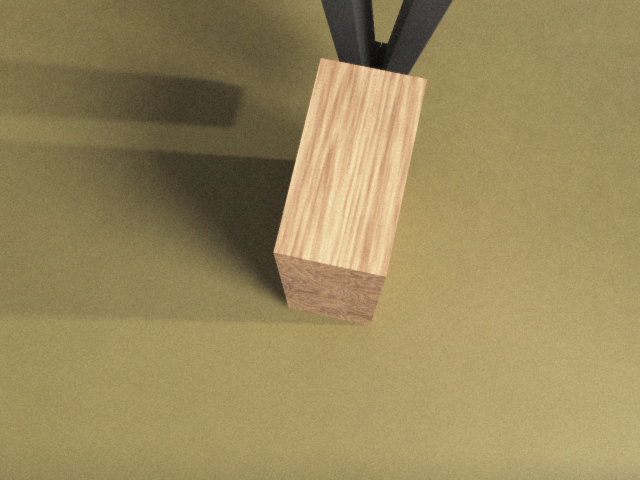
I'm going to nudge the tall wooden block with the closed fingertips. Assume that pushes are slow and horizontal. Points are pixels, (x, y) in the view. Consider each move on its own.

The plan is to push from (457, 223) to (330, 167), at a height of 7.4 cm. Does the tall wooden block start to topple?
Yes.

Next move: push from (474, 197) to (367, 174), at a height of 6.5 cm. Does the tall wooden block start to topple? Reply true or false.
true
